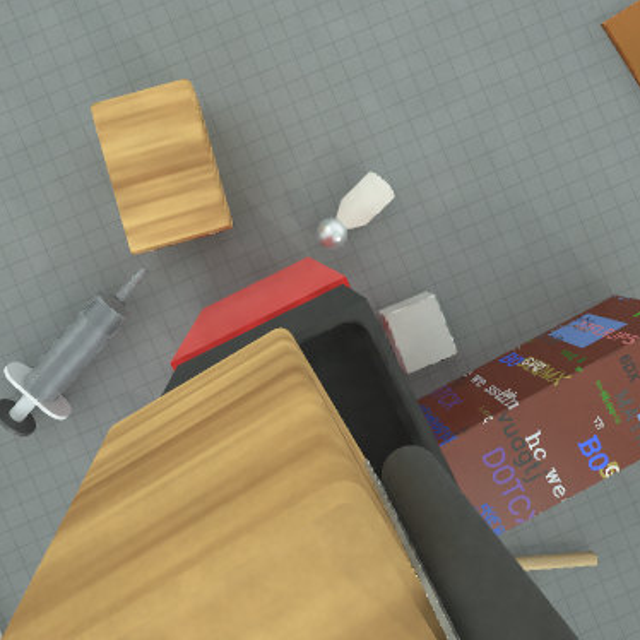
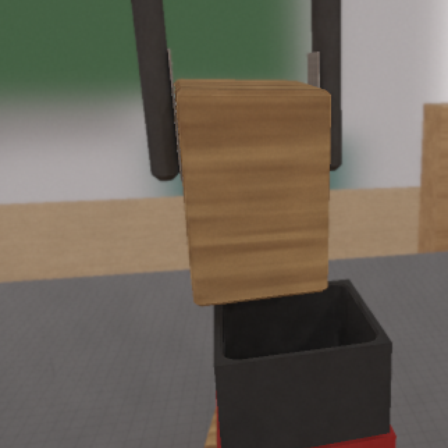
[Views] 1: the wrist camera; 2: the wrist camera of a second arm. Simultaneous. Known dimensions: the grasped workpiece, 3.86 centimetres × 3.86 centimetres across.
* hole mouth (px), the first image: [313, 454]
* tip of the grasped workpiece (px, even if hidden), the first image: [247, 461]
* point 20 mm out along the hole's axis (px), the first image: [326, 501]
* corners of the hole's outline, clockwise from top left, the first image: [173, 407], [361, 314], [452, 500], [266, 594]
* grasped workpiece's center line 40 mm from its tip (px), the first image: [259, 623]
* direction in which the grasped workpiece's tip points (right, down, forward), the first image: [-0.06, -0.05, 1.00]
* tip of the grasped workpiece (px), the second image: [254, 273]
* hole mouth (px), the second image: [293, 315]
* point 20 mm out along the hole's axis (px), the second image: [291, 254]
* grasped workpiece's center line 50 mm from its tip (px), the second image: [248, 113]
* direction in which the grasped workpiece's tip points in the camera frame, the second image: [-0.04, 0.94, 0.34]
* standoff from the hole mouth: 12 mm
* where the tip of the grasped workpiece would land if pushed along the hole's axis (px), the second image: [256, 306]
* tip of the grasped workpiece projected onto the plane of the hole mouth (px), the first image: [248, 437]
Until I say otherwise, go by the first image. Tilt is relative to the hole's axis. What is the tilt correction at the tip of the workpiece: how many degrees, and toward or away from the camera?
3° away from the camera
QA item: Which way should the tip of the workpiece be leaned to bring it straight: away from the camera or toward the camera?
The tip should be leaned 3° away from the camera.
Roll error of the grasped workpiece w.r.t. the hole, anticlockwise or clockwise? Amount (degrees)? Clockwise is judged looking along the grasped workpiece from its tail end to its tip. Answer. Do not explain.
anticlockwise, 4°
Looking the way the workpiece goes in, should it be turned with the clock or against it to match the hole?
With it
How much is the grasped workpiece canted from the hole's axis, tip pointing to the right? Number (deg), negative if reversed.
-2
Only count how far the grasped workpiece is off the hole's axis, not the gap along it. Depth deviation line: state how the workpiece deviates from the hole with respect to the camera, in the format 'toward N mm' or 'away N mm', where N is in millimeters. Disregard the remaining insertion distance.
toward 5 mm
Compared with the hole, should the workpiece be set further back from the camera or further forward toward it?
Further back
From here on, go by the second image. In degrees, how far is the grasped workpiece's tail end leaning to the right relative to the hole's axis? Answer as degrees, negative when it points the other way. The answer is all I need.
1
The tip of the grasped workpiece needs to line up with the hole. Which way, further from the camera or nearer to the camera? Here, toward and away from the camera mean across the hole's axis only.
nearer
